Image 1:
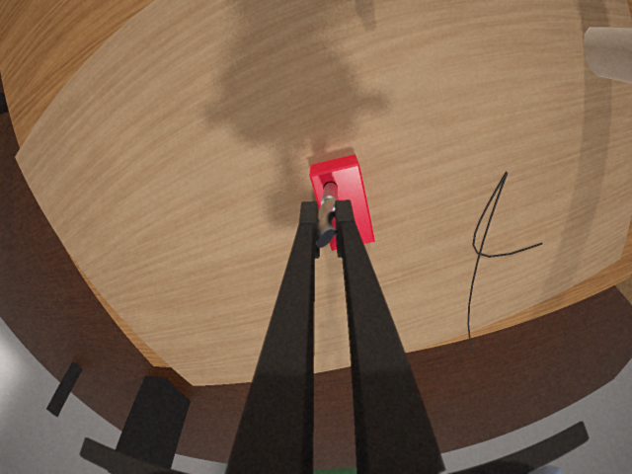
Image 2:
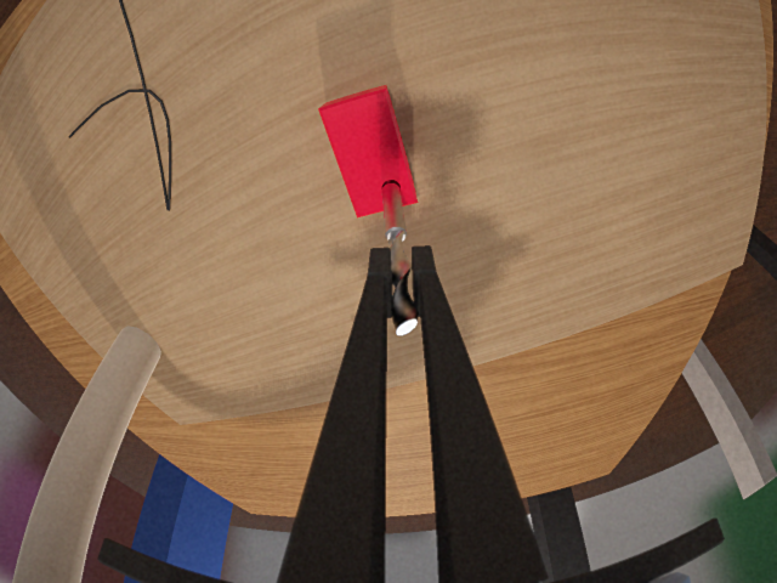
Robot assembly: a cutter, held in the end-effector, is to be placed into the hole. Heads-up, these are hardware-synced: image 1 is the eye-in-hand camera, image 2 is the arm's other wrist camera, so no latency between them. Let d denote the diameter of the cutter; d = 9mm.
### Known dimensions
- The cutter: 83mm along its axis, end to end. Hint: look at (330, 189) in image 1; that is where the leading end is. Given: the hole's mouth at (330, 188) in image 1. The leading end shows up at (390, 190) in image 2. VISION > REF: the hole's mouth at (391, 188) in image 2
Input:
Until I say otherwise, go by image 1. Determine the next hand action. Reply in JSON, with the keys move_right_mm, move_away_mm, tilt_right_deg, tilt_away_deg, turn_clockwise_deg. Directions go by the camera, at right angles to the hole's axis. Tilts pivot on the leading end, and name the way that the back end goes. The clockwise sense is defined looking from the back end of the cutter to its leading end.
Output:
{"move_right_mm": -0.2, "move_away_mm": 0.0, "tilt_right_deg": 2, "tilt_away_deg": 9, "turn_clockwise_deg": 0}

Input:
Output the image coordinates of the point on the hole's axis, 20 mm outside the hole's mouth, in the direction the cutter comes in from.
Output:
(331, 200)

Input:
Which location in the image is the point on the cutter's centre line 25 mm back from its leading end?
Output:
(329, 198)

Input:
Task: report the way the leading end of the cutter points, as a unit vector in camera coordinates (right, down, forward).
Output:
[0.07, -0.38, 0.92]

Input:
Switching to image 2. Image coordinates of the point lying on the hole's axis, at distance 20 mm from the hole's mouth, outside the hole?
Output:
(391, 204)

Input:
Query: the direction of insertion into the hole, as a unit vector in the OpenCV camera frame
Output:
[-0.01, -0.62, 0.78]

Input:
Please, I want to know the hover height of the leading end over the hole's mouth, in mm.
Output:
2.1 mm

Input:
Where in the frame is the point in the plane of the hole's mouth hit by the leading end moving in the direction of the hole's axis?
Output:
(390, 188)

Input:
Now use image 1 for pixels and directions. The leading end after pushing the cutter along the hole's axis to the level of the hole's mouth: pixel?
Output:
(330, 188)
